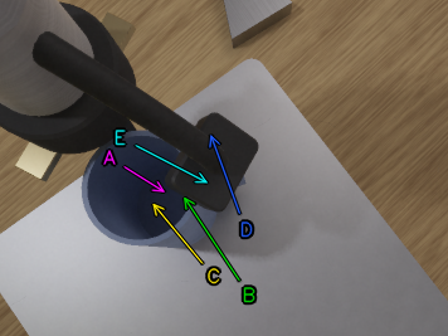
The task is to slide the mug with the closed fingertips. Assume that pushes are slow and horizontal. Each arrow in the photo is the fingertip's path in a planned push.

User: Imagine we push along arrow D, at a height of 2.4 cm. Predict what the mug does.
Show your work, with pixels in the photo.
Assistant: The push goes from (239, 213) to (211, 136).
In the photo, it goes mostly up.
The center of mass is at (171, 196). Projected to the push's height, it's at (176, 200).
The push's line passes right of the center of mass.
Pushing up, right of the center of mass, turns it counterclockwise.
Answer: It slides, and turns counterclockwise by about 50° (seen from above).
